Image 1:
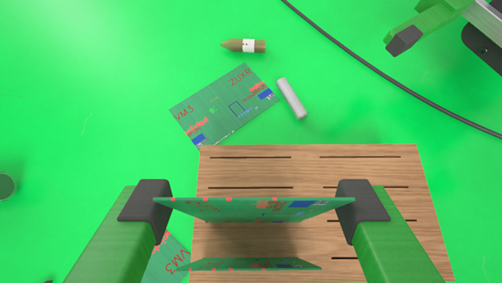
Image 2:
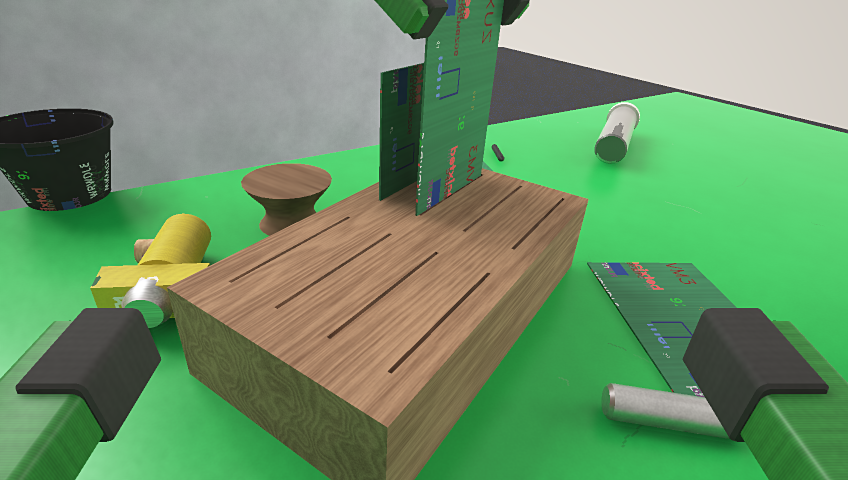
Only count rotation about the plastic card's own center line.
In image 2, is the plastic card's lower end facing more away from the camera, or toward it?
away
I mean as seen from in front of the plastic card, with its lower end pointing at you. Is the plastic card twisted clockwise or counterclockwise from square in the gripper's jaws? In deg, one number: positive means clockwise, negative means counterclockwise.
0
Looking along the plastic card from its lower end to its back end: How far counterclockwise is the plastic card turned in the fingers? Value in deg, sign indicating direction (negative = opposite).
0
